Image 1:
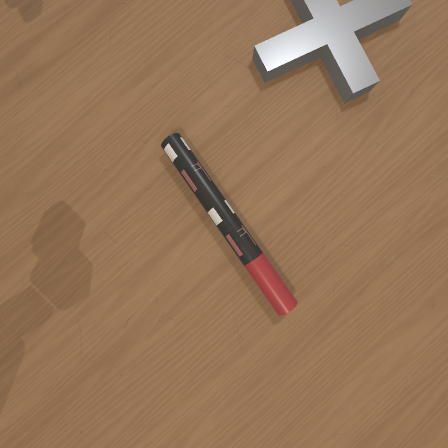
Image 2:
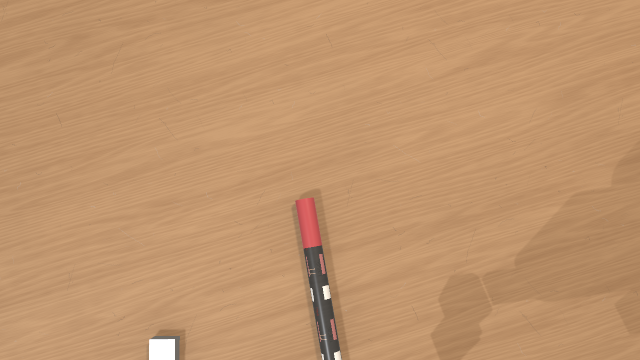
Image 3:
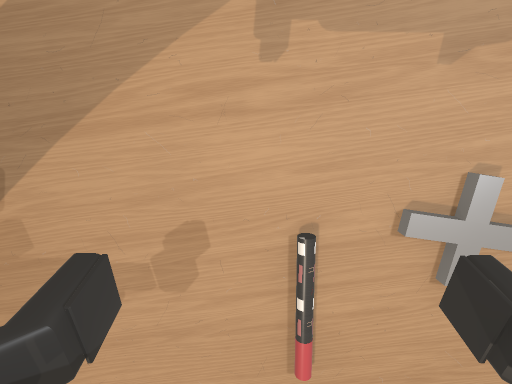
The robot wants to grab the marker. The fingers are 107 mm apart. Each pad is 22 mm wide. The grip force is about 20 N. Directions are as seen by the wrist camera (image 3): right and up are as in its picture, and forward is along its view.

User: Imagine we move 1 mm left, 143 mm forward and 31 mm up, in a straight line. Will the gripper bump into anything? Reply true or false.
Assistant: false

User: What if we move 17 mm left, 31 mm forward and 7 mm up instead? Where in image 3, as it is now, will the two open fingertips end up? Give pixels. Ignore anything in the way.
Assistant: (112, 240) and (361, 241)

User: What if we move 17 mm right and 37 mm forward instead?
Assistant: (194, 254) and (430, 255)

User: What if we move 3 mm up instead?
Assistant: (116, 271) and (448, 272)

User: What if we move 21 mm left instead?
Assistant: (50, 280) and (383, 281)
